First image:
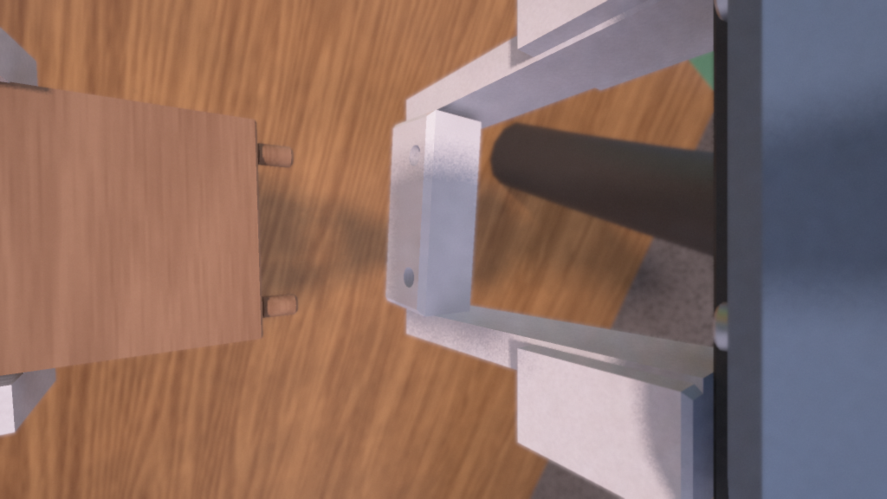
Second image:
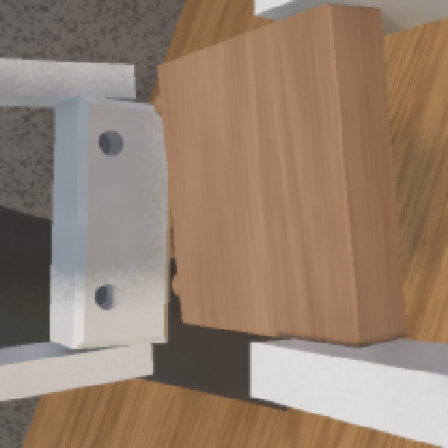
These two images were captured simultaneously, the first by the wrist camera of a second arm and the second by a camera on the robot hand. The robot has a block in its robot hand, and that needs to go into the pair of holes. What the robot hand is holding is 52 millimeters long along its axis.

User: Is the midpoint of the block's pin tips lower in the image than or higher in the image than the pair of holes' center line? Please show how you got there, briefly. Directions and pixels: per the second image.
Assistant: Leading end at [172, 195], pair of holes at [109, 220]
Gap along the axis ≈ 28.4 mm
Pushed straight in, it lands at [111, 198]
Its miss has a component of 21.6 px toward the top of the picture
Scale that way ≈ 4.98 px/mm
Offset = 21.6 / 4.98 = 4.3 mm
=> Higher
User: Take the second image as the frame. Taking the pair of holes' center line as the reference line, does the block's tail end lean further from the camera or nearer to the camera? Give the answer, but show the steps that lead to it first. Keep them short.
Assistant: Leading end at [172, 195]
50 mm back along its center line: [358, 177]
If it were straight, that would be at [347, 188]
The difference has a component of 11.8 px further from the camera
At about 6.34 px/mm, that's 11.8 / 6.34 = 1.9 mm
Its tail end leans asin(1.9 / 50) = 2° that way, so its leading end points nearer to the camera
=> Further
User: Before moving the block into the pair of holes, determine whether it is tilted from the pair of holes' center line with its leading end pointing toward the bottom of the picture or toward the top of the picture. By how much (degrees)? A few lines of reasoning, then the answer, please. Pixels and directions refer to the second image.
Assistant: Leading end at [172, 195]
50 mm back along its center line: [358, 177]
If it were straight, that would be at [347, 188]
The difference has a component of 11.2 px toward the top of the picture
At about 8.02 px/mm, that's 11.2 / 8.02 = 1.4 mm
Its tail end leans asin(1.4 / 50) = 2° that way, so its leading end points toward the bottom of the picture
=> Down, 2 degrees
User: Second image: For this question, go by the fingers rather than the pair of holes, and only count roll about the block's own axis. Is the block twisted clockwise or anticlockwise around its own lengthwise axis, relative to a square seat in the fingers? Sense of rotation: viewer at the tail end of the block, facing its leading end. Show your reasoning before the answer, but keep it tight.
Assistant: Across its leading end, its midline runs from [162, 94] to [182, 296]
Square in the fingers, that would run from [173, 94] to [171, 297]
So it's rolled about 7° anticlockwise
=> Anticlockwise
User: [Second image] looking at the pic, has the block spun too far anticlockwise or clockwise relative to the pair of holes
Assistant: anticlockwise
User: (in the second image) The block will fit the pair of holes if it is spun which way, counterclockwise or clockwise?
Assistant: clockwise
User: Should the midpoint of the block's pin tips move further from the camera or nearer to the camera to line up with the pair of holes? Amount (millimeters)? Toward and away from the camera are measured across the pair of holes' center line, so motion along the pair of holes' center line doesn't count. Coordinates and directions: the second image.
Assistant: Nearer, 0.5 mm
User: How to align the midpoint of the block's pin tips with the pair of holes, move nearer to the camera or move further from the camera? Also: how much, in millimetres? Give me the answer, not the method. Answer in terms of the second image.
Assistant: Nearer, 0.5 mm
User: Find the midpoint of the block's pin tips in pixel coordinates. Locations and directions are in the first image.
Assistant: [294, 230]
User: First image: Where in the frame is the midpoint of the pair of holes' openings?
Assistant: [411, 217]
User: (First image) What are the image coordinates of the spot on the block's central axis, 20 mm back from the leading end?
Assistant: [178, 229]
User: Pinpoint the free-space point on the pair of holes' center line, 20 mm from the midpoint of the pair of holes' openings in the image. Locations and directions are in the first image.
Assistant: [334, 212]
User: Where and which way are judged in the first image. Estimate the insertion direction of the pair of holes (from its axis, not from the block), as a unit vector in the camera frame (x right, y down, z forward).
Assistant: [0.81, 0.00, 0.59]
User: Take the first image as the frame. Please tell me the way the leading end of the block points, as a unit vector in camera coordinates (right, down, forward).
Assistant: [0.83, -0.02, 0.56]
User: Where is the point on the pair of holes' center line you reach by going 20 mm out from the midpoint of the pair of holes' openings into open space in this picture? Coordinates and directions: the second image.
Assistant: [150, 220]
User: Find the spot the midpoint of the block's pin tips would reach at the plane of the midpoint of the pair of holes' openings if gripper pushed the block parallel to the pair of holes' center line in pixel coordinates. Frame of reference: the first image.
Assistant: [410, 234]
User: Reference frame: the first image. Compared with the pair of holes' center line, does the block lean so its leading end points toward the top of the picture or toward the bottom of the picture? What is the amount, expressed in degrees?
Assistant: Up, 2 degrees
